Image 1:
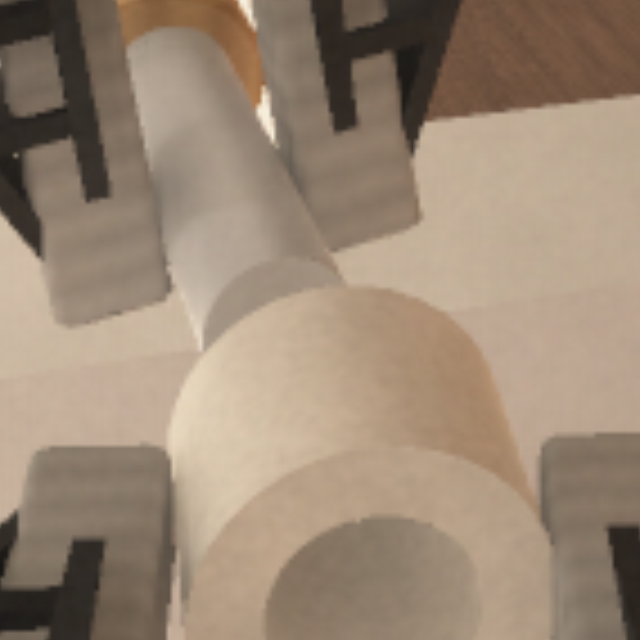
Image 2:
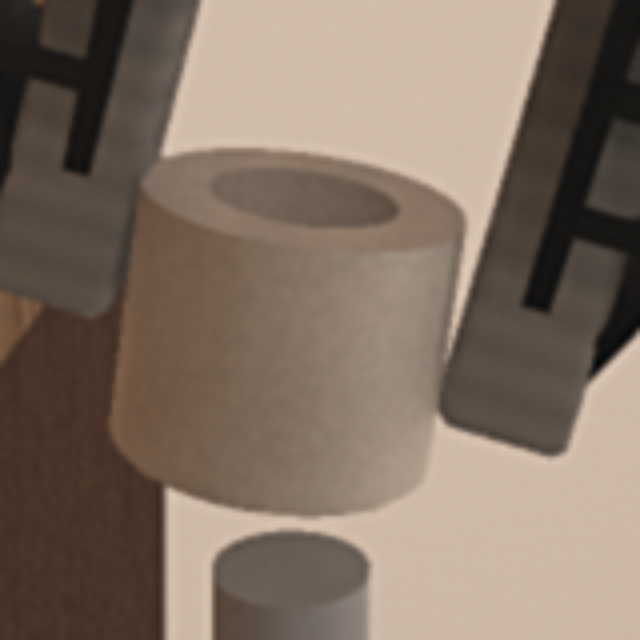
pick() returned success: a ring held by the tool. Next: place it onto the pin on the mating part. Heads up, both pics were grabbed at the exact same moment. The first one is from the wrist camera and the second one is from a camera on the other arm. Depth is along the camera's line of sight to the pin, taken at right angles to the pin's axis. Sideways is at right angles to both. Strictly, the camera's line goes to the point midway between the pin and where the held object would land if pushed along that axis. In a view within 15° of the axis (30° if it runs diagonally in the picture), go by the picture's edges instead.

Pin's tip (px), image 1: [280, 330]
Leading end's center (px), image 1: [335, 432]
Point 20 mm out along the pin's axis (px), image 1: [378, 552]
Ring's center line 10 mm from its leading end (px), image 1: [361, 555]
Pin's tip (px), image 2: [291, 567]
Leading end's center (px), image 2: [269, 445]
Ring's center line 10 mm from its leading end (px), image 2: [293, 271]
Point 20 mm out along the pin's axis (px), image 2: [292, 207]
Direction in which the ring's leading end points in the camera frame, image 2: [-0.13, 0.97, 0.19]
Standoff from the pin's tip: 5 mm
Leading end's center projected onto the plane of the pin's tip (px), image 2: [269, 538]
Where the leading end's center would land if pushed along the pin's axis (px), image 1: [310, 377]
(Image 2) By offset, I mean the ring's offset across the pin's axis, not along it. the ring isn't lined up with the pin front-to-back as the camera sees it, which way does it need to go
forward, toward the camera
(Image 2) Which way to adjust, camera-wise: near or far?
Near.
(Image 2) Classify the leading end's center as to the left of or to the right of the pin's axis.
Left
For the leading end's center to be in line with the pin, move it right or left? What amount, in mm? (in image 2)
1 mm right
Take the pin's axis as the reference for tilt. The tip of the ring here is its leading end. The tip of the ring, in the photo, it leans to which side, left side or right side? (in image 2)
left
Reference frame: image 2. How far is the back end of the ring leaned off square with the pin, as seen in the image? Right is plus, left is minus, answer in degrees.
7.3°
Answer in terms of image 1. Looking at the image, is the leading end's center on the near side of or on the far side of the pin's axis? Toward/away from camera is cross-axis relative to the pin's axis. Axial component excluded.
Far side
